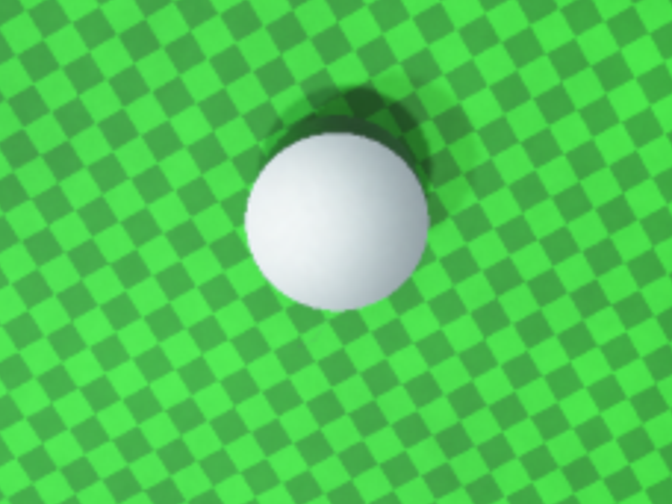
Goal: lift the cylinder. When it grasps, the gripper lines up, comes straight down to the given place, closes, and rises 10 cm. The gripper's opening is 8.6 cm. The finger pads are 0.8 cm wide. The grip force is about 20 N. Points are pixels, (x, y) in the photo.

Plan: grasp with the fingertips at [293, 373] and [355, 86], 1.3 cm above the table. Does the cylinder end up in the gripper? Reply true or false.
true
